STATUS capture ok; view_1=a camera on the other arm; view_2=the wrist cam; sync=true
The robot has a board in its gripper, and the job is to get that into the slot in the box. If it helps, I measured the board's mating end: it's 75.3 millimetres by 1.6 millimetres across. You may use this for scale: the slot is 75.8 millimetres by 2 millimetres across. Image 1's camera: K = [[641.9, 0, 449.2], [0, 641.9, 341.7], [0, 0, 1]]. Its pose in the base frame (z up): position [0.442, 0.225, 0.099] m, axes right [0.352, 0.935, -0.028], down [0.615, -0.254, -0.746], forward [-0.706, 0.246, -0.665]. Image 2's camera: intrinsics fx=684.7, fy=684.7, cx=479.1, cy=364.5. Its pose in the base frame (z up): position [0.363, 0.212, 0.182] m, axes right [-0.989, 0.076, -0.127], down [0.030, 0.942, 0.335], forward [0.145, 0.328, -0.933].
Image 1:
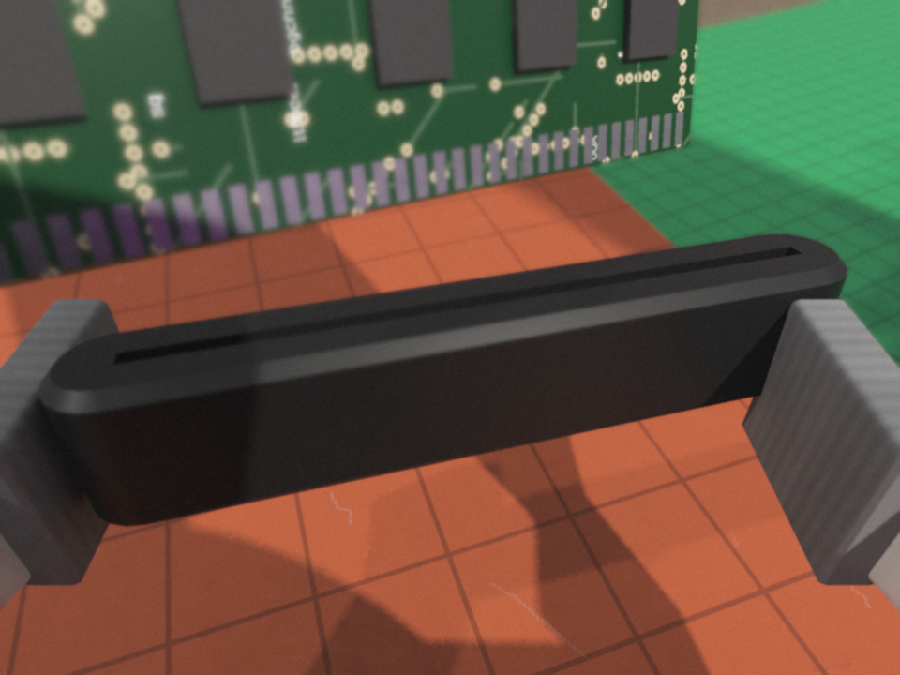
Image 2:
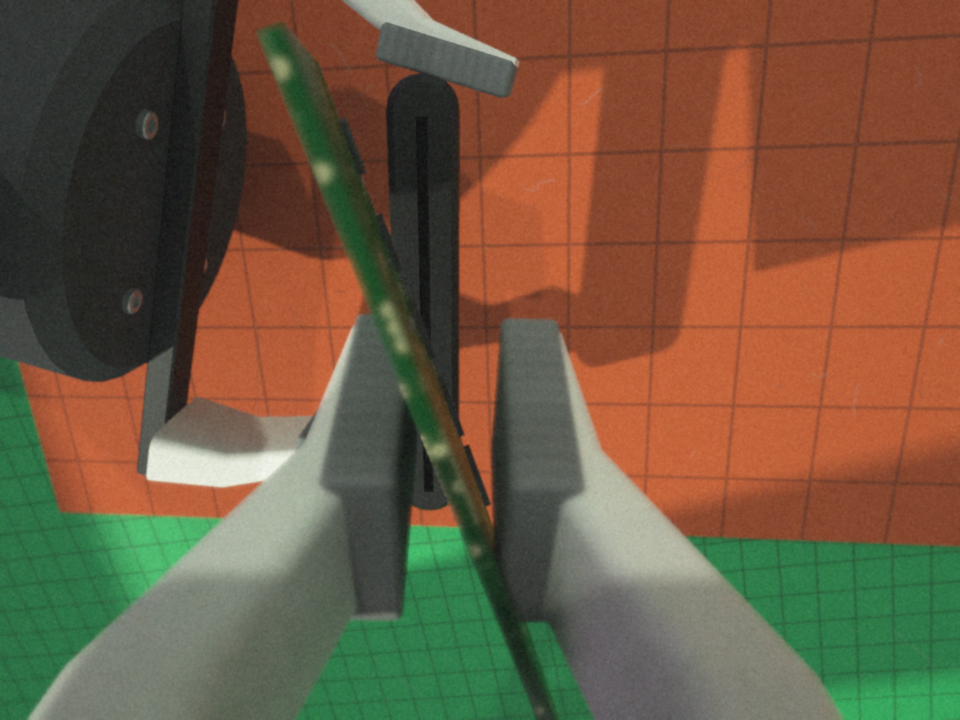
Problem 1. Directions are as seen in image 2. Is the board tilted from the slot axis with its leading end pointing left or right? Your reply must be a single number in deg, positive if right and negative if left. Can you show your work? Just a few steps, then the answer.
Leading end at [402, 295]
50 mm back along its center line: [440, 426]
If it were straight, that would be at [357, 432]
The difference has a component of 79.2 px right
At about 9.69 px/mm, that's 79.2 / 9.69 = 8.2 mm
Its rear end leans asin(8.2 / 50) = 9° that way, so its leading end points left
Answer: -9
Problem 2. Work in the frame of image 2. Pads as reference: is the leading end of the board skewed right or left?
Left
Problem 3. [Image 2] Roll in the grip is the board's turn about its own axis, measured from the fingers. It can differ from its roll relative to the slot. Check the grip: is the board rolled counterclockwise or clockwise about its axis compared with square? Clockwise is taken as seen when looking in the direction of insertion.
Counterclockwise
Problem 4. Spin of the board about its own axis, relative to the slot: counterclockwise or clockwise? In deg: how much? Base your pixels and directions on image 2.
Counterclockwise, 18°
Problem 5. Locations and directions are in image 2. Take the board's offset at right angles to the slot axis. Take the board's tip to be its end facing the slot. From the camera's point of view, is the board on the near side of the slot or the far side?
The near side.
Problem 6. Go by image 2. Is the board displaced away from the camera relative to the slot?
No
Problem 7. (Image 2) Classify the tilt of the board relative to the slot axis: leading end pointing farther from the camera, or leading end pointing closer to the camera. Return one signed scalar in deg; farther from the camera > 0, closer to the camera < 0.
3
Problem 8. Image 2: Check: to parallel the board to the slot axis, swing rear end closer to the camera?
No
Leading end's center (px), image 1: [403, 203]
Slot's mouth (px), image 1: [494, 298]
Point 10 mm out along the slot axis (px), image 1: [495, 209]
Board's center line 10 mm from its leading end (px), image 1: [390, 82]
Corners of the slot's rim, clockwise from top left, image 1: [129, 350], [782, 247], [793, 255], [126, 362]
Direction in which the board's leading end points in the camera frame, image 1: [0.08, 0.91, 0.40]
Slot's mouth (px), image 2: [425, 324]
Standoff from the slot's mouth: 13.0 mm
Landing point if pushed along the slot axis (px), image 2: [408, 275]
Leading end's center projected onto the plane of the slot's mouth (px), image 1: [411, 327]
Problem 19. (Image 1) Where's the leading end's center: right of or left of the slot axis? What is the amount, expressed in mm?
Left, 8.6 mm
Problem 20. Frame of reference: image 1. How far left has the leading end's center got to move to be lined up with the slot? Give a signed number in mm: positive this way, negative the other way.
-8.6
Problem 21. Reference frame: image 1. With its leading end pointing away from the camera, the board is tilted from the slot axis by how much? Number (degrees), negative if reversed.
-9
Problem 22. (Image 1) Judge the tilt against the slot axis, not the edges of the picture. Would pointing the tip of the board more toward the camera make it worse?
Yes
